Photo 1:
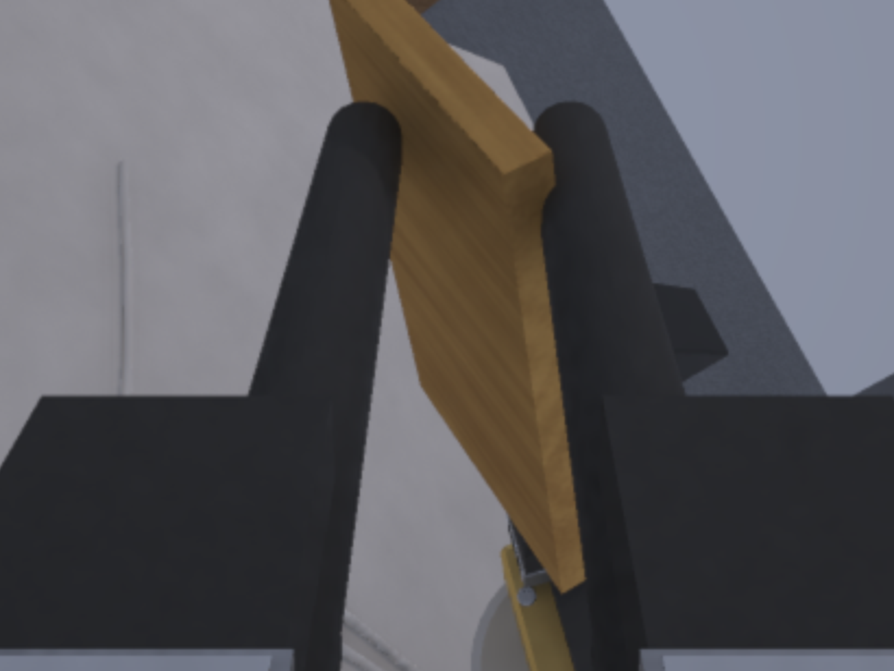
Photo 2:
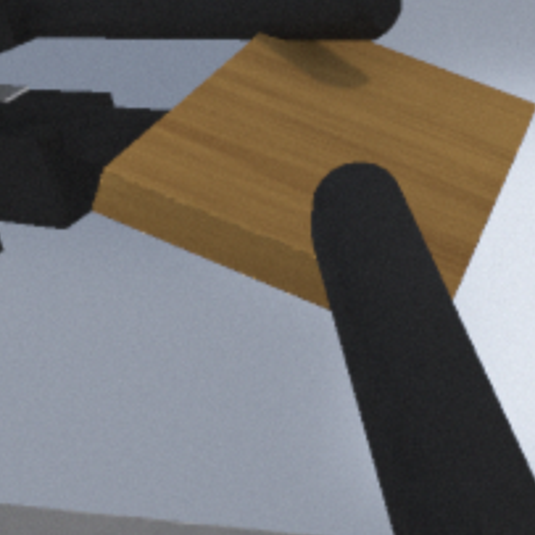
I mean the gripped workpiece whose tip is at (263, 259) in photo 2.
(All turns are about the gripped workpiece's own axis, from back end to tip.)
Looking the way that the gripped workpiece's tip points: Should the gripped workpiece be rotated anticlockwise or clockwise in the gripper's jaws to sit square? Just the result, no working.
clockwise
